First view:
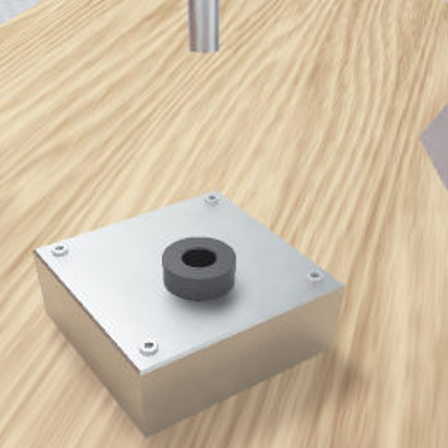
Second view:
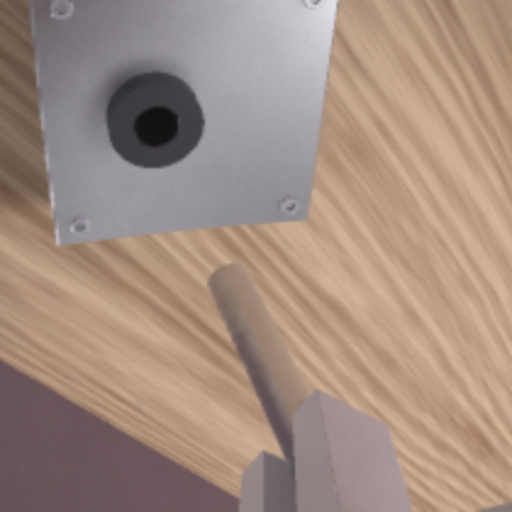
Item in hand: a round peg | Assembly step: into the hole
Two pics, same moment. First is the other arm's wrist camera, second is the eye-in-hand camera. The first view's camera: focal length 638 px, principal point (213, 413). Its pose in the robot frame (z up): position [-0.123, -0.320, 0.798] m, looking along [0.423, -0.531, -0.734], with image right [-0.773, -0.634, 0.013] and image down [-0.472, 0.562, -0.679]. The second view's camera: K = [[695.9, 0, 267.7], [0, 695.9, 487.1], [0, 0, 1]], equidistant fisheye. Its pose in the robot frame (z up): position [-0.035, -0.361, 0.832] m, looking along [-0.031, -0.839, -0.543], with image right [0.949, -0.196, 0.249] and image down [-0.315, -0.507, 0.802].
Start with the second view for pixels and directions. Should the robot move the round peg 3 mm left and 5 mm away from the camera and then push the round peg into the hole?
Not yet. That move goes the wrong way. Swing the round peg's back end 5 deg left and 5 deg towards the camera, pivoting on its tip. Move the round peg 3 mm left and 5 mm towards the camera. Then guide it straight in.
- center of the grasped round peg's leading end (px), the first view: (204, 49)
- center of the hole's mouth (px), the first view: (199, 256)
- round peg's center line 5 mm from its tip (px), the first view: (204, 20)
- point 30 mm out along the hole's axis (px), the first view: (198, 131)
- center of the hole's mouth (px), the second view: (156, 127)
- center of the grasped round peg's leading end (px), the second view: (228, 280)
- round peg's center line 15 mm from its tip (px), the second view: (263, 353)
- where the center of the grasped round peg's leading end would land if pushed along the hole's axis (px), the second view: (180, 145)
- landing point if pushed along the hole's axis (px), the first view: (203, 242)
